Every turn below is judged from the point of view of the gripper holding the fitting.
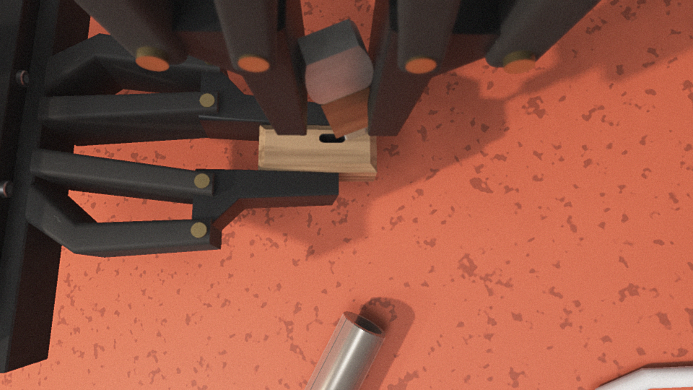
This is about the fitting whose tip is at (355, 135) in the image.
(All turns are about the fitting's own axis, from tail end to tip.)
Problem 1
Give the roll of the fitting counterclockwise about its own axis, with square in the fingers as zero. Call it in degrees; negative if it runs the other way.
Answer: 20
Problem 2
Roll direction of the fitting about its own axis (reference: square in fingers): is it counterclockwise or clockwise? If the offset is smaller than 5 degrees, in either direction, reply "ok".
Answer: counterclockwise
